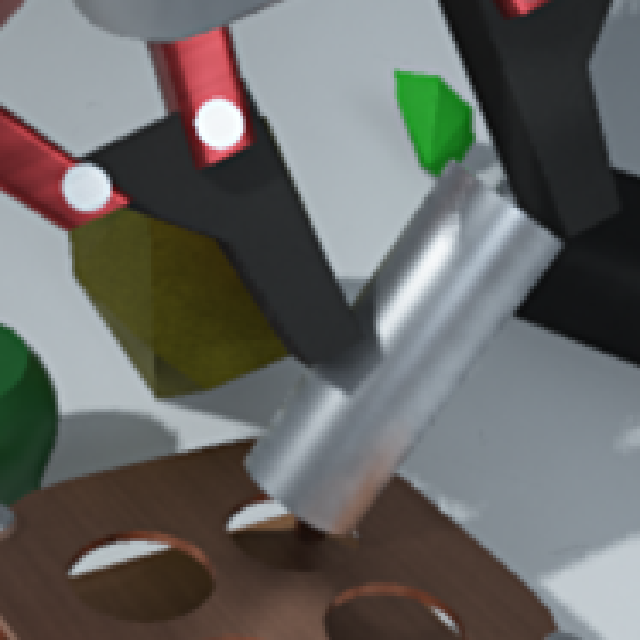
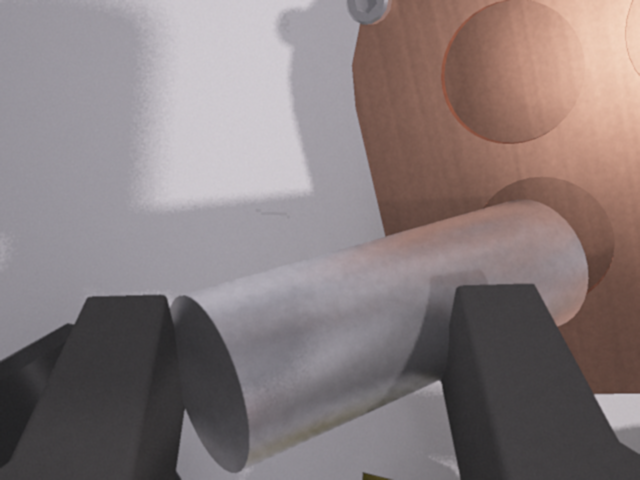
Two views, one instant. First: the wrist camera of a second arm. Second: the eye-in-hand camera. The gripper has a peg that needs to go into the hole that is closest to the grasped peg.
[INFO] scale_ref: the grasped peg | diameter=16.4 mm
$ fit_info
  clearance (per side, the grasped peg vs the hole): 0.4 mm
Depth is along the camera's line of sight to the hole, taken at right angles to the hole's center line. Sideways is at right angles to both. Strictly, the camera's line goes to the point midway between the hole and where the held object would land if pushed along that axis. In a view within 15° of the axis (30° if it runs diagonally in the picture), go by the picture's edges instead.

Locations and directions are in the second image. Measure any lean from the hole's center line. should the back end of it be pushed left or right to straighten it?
right
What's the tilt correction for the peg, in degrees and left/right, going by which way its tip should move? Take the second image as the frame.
26° left
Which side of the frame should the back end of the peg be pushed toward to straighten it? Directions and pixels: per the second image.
Right
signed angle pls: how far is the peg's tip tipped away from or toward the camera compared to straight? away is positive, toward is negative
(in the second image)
-15°
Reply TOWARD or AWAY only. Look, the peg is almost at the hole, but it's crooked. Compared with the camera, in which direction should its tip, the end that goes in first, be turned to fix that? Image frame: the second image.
AWAY
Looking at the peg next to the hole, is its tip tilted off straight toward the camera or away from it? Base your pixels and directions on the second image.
Its tip is tilted off toward the camera.
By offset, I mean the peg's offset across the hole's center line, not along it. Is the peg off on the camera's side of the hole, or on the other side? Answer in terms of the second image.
the other side
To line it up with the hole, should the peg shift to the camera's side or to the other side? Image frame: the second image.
the camera's side
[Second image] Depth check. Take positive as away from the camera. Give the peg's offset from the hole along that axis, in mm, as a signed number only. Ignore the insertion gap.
+1.8
